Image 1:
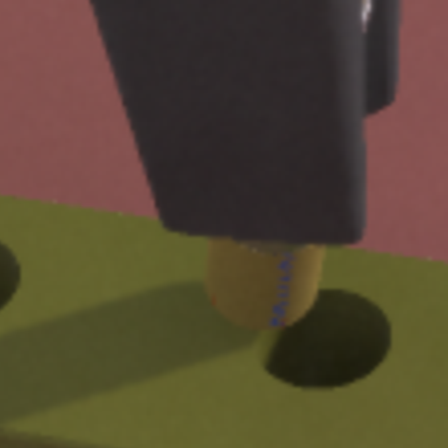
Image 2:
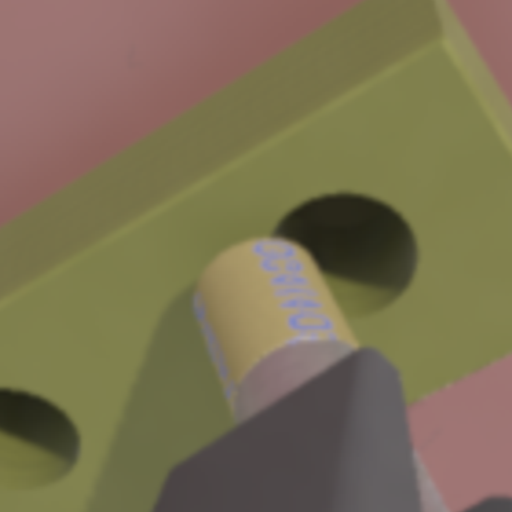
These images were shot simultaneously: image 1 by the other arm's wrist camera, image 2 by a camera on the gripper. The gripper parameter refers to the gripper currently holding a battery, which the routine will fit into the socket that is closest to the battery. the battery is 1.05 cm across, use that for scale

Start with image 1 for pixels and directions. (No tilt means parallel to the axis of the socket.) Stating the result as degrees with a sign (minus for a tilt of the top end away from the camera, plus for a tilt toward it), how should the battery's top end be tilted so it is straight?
-14°
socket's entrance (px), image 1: (322, 338)
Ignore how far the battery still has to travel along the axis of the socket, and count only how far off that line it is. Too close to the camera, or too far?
Too far.
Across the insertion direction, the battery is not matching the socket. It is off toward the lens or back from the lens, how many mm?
Back from the lens, 5 mm.
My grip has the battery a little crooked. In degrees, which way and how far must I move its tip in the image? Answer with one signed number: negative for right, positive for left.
-8°
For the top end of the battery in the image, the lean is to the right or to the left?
right
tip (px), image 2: (255, 289)
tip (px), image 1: (260, 283)
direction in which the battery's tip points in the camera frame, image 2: [-0.31, -0.55, 0.78]
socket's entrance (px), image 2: (342, 258)
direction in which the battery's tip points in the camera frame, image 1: [-0.10, 0.37, 0.92]
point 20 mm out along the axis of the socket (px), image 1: (307, 176)
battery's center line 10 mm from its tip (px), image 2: (290, 365)
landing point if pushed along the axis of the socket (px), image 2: (256, 270)
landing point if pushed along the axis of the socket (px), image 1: (263, 304)
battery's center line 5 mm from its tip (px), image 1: (265, 254)
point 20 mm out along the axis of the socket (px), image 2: (353, 419)
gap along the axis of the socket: 3 mm
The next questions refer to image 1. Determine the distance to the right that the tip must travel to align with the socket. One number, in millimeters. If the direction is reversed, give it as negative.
+5
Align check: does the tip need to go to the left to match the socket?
no
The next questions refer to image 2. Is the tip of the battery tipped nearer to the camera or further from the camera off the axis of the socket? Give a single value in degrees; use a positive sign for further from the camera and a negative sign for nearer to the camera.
-2
